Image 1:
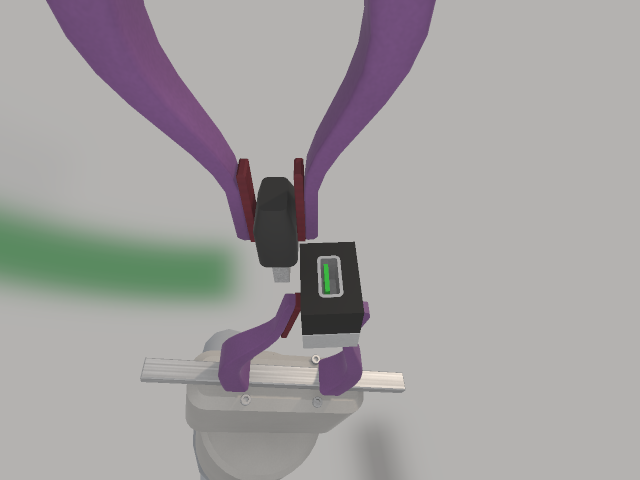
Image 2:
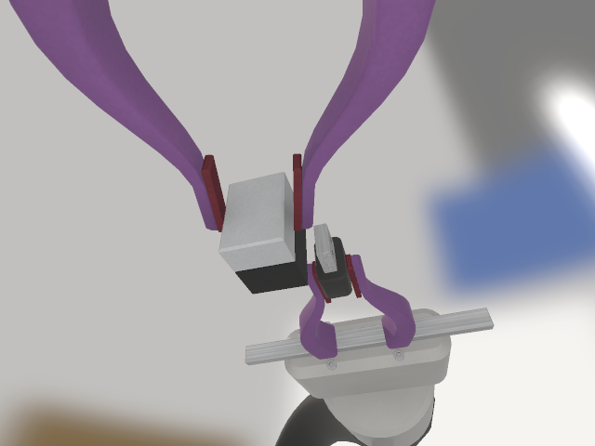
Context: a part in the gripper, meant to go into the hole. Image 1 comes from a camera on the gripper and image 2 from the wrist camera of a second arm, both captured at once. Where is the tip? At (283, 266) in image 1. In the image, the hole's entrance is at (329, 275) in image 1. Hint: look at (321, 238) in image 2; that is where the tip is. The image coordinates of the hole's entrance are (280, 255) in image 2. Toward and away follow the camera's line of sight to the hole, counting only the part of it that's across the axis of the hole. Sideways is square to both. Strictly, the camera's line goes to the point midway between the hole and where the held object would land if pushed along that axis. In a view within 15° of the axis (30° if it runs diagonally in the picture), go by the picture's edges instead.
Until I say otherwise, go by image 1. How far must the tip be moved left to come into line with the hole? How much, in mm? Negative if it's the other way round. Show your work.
Tip at (283, 266), hole at (329, 275)
Gap along the axis ≈ 0.1 mm
Pushed straight in, it lands at (283, 266)
Its miss has a component of 46.2 px left
Scale that way ≈ 3.34 px/mm
Offset = 46.2 / 3.34 = 13.8 mm
So: -13.8
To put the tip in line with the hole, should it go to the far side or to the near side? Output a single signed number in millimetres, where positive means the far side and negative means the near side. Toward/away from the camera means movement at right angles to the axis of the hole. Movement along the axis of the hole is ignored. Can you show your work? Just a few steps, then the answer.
Image 1: tip at (283, 266), hole at (329, 275)
Image 2: tip at (321, 238), hole at (280, 255)
Let g be the gap along the axis, d the offset away from image 1's camera, and s the offset to the right in image 1
s ≈ -13.8 mm
In image 1 it looks 2.2 mm out along the axis: 0.55 g + 0.83 d + 0.1 s = 2.2
In image 2 it looks 1.9 mm out along the axis: 0.62 g - 0.7 d - 0.34 s = 1.9
Solving: g = 0.2 mm, d = 4.2 mm
So: -4.2
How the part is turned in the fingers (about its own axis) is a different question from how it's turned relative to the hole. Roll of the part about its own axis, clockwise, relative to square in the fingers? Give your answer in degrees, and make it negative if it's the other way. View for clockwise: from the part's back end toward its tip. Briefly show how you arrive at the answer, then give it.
Across its tip, its midline runs from (275, 266) to (290, 265)
Square in the fingers, that would run from (275, 266) to (290, 265)
So it's rolled about 0°
So: 0
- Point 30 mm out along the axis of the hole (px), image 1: (333, 205)
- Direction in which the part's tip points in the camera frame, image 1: [-0.01, 0.62, 0.78]
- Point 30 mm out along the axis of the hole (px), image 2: (304, 296)
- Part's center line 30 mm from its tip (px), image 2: (338, 282)
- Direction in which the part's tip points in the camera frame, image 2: [-0.28, -0.61, -0.74]
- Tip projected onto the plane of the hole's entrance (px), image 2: (321, 237)
